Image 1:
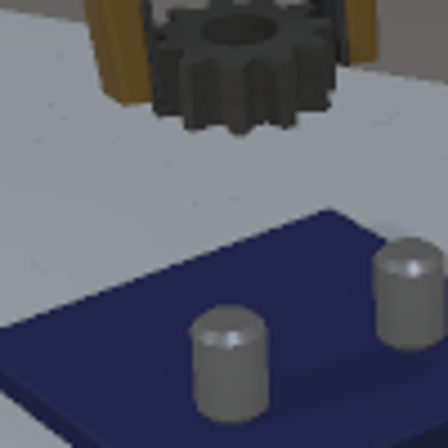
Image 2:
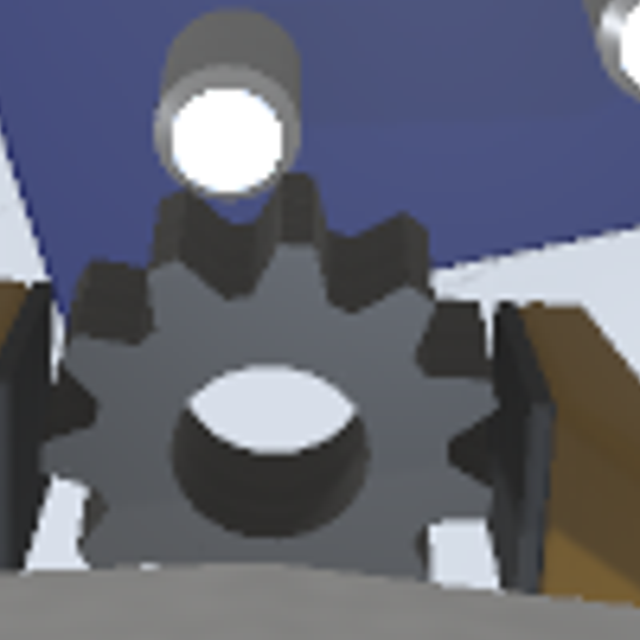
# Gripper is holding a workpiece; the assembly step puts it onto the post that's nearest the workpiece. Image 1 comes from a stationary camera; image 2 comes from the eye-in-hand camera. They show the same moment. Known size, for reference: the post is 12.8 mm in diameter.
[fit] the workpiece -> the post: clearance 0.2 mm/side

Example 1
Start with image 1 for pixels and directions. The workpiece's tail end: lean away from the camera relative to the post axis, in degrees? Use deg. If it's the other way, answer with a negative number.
0
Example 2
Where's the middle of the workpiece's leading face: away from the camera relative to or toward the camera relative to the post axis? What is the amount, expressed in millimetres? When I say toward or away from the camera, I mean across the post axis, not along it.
Away, 1.2 mm
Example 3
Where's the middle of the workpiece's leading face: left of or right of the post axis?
Right
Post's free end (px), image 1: (227, 319)
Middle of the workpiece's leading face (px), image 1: (243, 96)
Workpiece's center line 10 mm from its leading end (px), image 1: (239, 38)
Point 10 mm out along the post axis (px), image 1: (224, 267)
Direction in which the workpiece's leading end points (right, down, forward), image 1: [0.04, 0.83, 0.55]
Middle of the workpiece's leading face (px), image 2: (273, 371)
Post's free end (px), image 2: (226, 141)
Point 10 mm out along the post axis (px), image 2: (221, 188)
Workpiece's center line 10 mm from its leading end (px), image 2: (270, 443)
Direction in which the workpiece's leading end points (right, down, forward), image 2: [0.00, -0.49, 0.87]
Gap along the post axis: 40.4 mm
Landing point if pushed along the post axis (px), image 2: (282, 145)
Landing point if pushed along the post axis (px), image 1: (255, 314)
